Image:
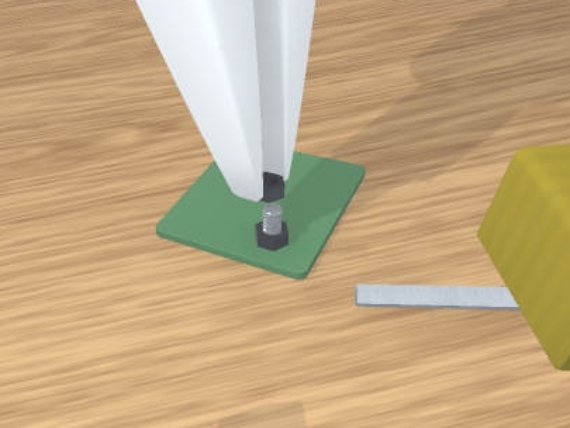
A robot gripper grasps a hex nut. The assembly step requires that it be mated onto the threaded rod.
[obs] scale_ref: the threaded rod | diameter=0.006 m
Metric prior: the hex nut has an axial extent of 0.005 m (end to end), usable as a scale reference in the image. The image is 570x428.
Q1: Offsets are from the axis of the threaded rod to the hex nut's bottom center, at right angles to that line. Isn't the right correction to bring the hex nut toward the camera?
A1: Yes
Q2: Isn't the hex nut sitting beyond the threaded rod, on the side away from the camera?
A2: Yes
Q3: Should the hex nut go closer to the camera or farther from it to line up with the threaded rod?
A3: Closer
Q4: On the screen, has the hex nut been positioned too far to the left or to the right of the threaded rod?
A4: It has been positioned too far to the left.
